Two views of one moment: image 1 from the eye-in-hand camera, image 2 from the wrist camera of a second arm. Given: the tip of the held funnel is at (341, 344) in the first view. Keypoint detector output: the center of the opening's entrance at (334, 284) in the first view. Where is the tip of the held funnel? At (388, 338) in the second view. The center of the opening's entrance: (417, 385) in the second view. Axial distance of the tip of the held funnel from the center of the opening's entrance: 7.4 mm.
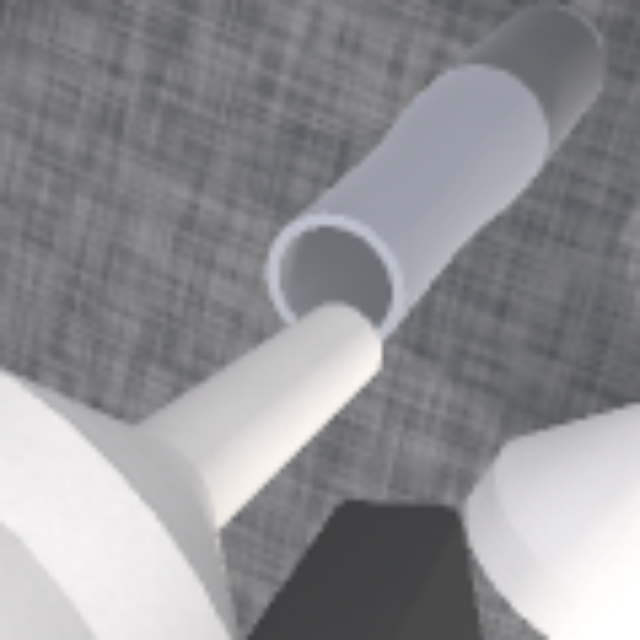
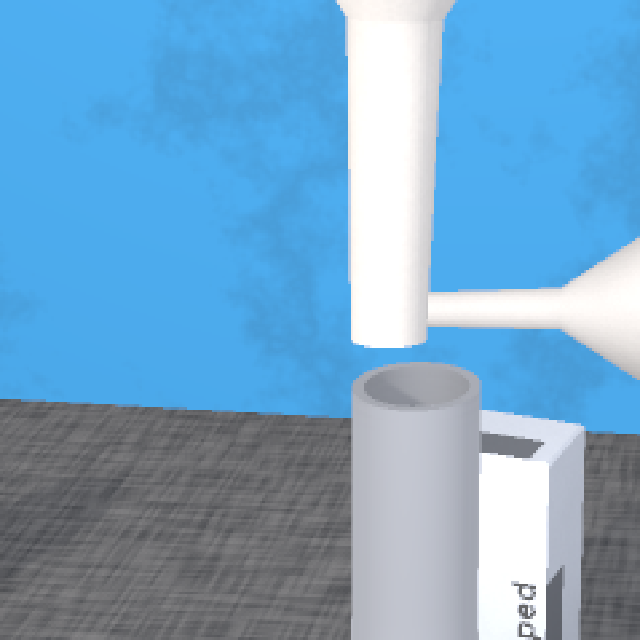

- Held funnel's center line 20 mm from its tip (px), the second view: (392, 173)
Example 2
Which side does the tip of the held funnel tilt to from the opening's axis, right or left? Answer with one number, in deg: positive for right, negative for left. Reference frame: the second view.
-1
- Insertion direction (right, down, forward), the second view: [-0.03, 0.98, 0.18]
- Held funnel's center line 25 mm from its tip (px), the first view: (229, 435)
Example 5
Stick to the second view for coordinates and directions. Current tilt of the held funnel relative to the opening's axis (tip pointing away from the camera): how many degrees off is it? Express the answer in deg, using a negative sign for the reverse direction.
-6
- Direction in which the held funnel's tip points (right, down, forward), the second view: [-0.03, 1.00, 0.08]
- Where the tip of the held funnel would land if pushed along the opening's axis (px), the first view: (363, 319)
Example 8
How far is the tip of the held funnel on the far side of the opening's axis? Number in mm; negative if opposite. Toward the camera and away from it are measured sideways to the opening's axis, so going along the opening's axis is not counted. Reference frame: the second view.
-3.3
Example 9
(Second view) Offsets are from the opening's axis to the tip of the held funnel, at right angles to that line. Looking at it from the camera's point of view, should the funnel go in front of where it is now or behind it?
behind
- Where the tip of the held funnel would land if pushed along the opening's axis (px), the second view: (388, 396)
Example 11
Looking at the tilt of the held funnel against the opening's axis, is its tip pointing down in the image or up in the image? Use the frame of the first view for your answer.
Down
